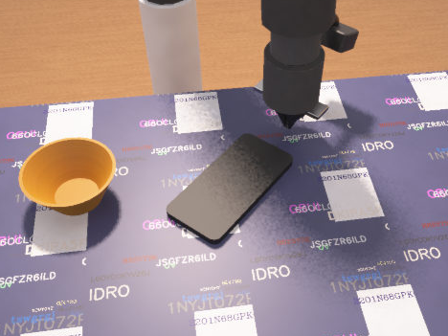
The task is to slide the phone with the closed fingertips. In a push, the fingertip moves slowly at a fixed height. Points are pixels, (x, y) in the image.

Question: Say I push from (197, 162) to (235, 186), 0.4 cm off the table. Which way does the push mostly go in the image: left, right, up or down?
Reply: right

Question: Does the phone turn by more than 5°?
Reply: No.
